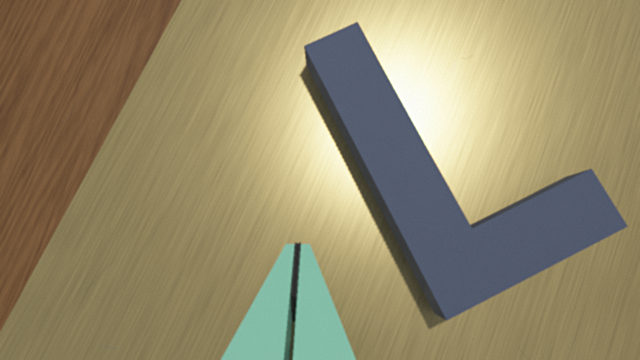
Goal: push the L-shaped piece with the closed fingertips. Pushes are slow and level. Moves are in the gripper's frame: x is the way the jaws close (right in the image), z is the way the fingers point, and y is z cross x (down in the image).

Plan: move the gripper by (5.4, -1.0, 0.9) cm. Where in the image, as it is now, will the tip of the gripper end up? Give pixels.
(437, 219)

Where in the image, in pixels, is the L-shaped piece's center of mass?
(438, 184)

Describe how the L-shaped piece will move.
It slides, and turns counterclockwise by about 15° (seen from above).
